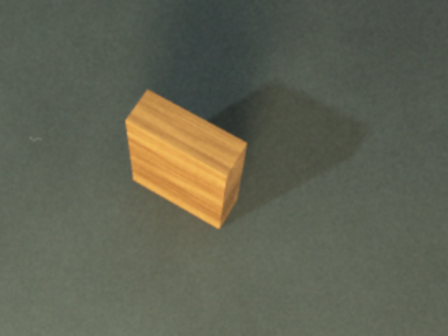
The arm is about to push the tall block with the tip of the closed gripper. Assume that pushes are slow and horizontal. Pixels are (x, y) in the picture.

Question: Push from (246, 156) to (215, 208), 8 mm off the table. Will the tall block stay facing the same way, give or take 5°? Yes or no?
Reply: No
